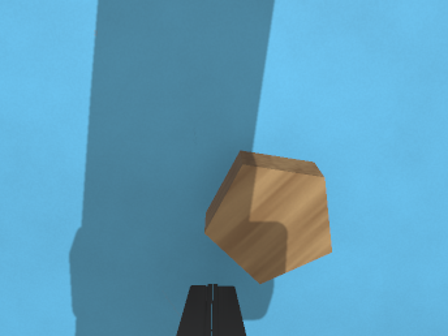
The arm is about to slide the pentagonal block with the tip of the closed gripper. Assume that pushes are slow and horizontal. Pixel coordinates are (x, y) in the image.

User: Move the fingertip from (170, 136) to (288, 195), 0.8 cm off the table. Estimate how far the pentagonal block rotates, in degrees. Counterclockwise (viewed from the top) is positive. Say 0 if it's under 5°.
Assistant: -44
